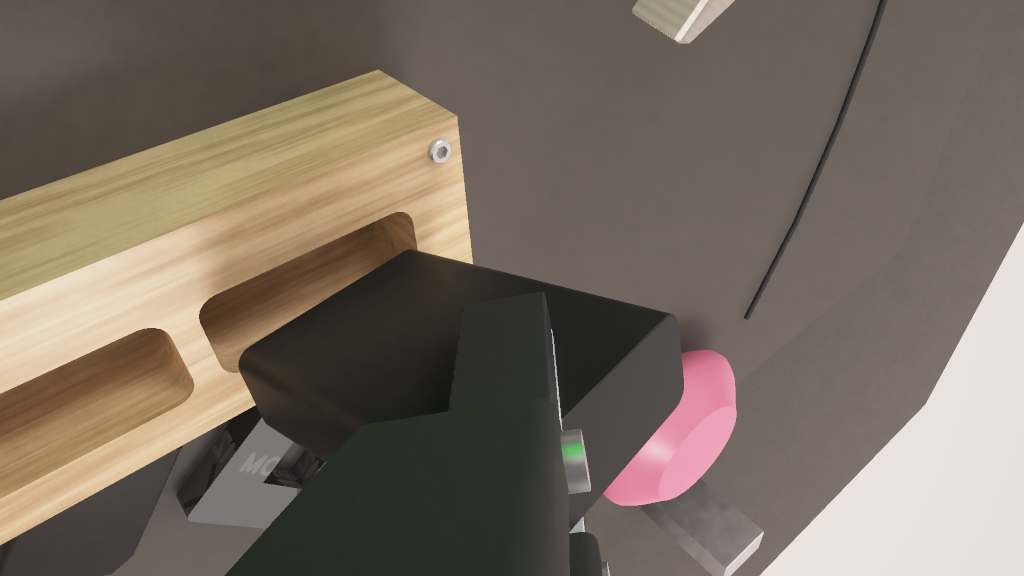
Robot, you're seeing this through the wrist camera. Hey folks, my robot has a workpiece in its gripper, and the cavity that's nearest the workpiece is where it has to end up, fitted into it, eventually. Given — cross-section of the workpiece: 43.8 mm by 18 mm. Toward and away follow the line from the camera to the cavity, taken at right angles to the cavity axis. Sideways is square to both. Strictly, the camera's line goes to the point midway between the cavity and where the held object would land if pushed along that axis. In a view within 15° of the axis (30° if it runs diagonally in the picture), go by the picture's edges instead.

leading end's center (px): [347, 332]
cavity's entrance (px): [321, 290]
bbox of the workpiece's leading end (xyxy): [231, 243, 437, 434]
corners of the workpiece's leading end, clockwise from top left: [231, 356], [415, 243], [437, 314], [269, 434]
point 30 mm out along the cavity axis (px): [400, 375]
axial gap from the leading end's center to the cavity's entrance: 8.9 mm
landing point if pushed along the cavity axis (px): [326, 309]
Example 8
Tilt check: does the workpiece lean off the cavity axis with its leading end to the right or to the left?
left
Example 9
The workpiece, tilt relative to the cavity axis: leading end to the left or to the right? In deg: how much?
left, 15°
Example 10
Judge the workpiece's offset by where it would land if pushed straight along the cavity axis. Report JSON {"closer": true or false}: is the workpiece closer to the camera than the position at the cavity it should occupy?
{"closer": false}
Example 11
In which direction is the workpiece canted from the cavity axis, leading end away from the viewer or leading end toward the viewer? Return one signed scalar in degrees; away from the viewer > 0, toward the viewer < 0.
+10
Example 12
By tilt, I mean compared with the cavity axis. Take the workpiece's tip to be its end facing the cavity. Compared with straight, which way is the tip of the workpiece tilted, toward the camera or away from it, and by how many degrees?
Away from the camera, 10°
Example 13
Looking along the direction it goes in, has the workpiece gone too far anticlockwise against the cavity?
No
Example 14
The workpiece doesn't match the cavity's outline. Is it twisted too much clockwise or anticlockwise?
clockwise
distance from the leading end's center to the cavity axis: 5.3 mm
